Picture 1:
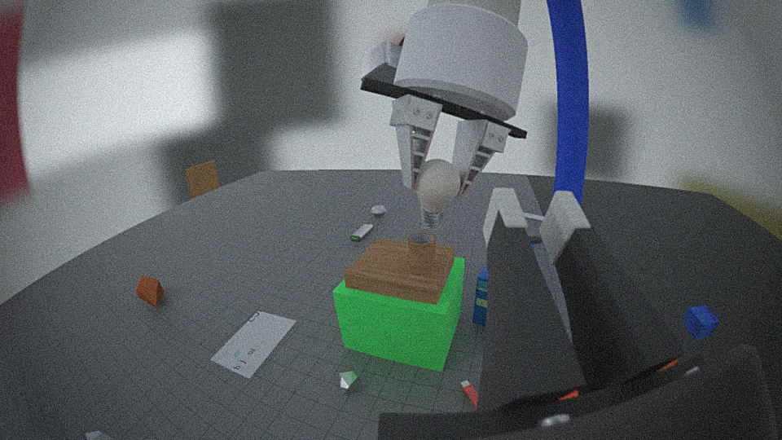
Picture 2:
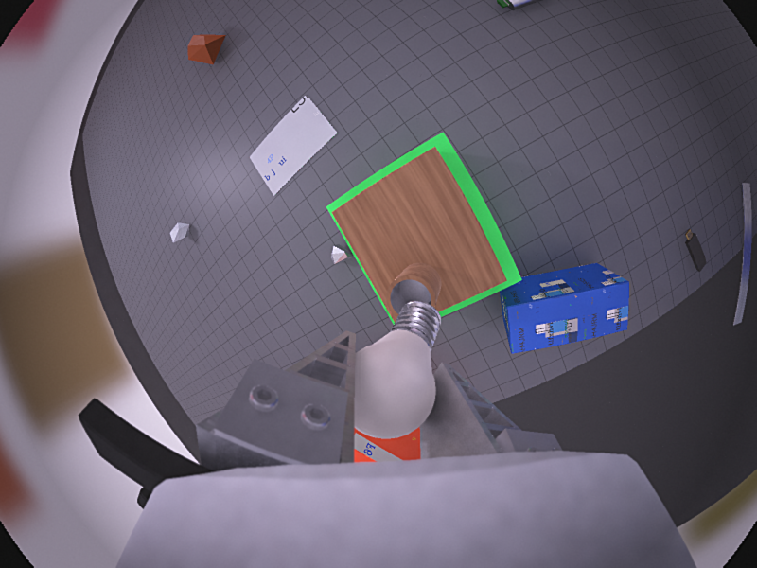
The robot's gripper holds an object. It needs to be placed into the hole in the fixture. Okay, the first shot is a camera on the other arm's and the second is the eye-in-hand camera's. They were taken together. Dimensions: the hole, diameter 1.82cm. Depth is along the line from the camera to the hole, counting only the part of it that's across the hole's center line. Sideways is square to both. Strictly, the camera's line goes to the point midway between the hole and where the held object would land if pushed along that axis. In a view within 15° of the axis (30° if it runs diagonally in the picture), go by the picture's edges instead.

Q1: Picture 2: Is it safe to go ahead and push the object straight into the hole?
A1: No. Swing the object's tail end 20° towards the camera, pivoting on its leading end. Move the object 7.3 mm left. Then slide it straight in.
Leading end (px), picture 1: [430, 223]
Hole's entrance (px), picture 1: [421, 238]
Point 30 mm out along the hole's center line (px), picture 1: [420, 199]
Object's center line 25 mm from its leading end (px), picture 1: [434, 195]
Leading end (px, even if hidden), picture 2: [421, 316]
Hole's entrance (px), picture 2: [410, 299]
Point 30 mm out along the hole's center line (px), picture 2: [392, 329]
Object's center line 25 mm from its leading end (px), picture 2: [399, 364]
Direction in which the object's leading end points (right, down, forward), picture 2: [0.40, -0.57, 0.72]
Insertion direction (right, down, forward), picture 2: [0.31, -0.28, 0.91]
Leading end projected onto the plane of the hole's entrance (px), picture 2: [425, 306]
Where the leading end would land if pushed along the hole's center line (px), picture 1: [430, 236]
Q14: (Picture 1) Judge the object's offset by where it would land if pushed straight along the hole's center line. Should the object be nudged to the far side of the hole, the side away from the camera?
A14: No
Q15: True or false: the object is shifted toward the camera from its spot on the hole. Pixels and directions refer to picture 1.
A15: False
